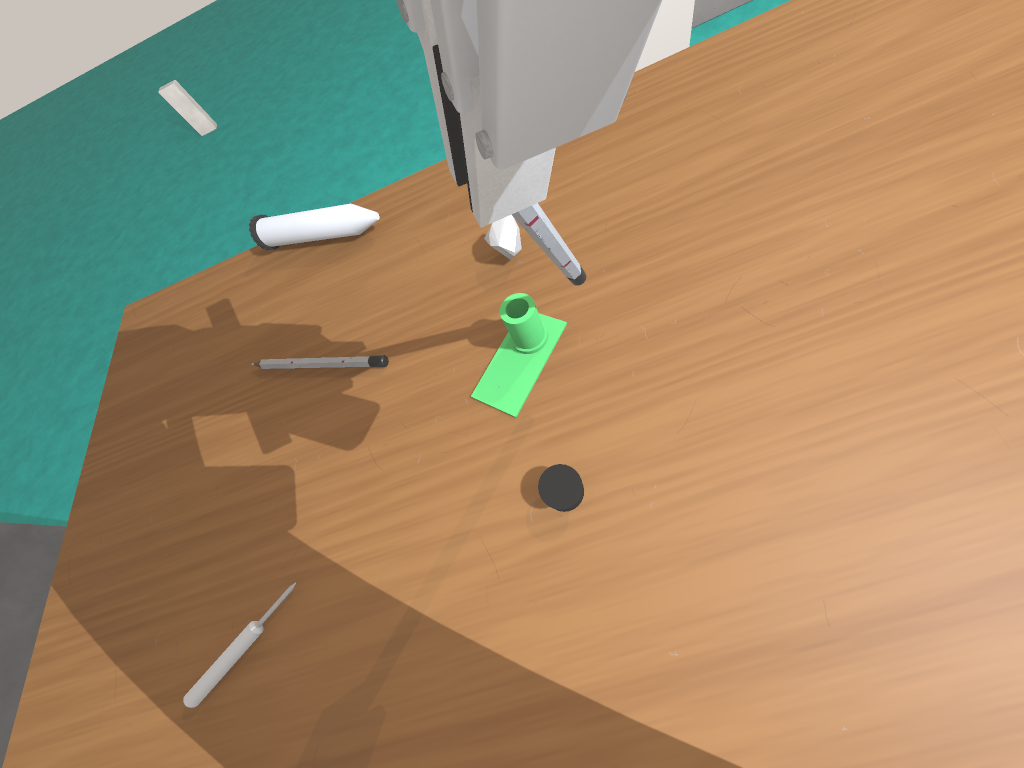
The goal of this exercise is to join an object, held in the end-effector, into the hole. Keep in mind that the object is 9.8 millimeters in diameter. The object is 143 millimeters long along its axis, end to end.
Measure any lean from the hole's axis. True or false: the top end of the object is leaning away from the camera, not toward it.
False
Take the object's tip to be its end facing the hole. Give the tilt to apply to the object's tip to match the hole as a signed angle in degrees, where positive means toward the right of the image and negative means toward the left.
-12°
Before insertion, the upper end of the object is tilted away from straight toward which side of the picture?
Left
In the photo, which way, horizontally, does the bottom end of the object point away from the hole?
Right
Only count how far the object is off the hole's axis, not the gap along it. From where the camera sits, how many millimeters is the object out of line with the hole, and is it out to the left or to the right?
42 mm, to the right
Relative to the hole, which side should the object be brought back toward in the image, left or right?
Left
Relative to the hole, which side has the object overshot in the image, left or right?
Right
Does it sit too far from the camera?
No.
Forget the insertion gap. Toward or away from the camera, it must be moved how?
Away from the camera
